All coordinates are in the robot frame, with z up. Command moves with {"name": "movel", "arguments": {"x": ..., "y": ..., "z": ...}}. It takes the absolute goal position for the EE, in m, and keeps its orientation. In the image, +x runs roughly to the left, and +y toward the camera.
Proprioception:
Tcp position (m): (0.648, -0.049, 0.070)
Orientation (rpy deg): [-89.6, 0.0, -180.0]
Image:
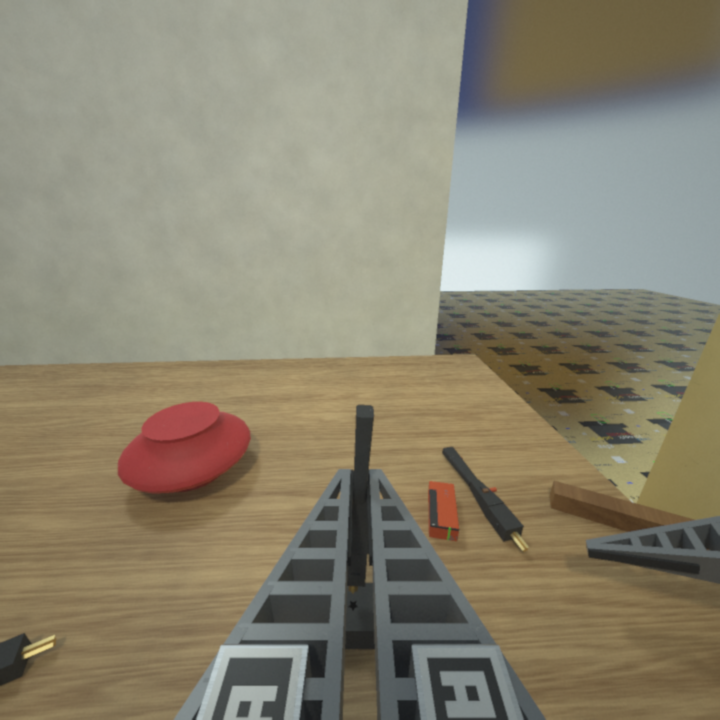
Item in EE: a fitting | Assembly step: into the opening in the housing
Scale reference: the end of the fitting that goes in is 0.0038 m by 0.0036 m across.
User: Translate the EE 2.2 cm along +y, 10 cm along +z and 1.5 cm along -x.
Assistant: {"name": "movel", "arguments": {"x": 0.633, "y": -0.027, "z": 0.170}}

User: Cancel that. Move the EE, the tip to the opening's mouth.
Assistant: {"name": "movel", "arguments": {"x": 0.648, "y": -0.048, "z": 0.062}}
